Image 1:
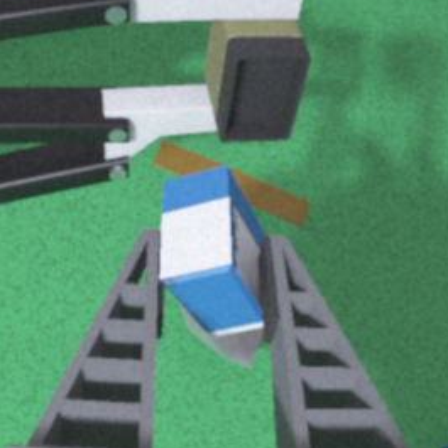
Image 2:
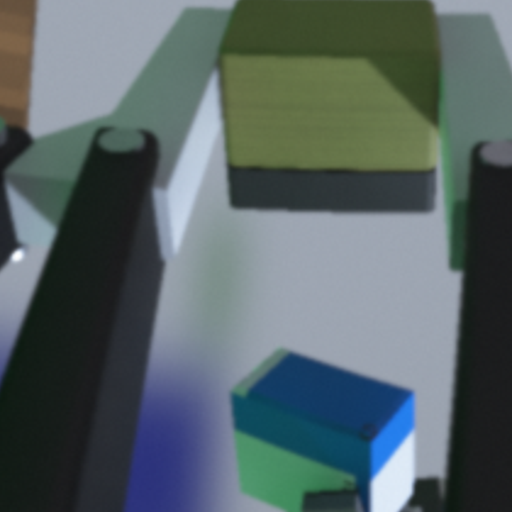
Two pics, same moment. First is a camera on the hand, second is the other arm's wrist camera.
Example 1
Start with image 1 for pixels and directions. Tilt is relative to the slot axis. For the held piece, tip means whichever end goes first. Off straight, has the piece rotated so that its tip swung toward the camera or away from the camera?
Away from the camera
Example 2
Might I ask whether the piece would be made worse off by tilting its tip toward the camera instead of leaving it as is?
No
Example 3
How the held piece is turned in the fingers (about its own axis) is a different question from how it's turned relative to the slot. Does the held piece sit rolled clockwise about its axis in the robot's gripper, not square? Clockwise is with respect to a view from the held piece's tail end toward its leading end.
no
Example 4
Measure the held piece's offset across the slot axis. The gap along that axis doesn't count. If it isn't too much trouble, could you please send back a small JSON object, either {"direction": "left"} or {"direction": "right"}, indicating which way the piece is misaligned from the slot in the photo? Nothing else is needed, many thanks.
{"direction": "left"}
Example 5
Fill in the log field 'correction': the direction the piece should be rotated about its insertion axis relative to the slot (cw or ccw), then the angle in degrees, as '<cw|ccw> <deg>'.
cw 28
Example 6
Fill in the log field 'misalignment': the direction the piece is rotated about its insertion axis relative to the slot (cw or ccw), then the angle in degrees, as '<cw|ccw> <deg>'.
ccw 28
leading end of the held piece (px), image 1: (216, 204)
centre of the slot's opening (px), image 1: (263, 101)
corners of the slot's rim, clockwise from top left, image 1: (238, 59), (306, 59), (285, 137), (224, 139)
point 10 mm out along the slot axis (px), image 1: (273, 132)
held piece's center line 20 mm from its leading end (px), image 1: (218, 290)
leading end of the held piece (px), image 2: (321, 388)
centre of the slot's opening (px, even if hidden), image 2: (334, 175)
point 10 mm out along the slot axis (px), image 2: (335, 231)
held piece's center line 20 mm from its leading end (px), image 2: (325, 482)
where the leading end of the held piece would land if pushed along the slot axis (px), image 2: (315, 242)
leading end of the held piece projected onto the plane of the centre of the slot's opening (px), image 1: (196, 108)
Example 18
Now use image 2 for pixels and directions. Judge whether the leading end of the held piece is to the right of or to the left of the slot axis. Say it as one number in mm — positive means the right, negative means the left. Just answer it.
-2.6
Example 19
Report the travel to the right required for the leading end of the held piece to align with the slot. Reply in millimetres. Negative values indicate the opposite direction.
2.6
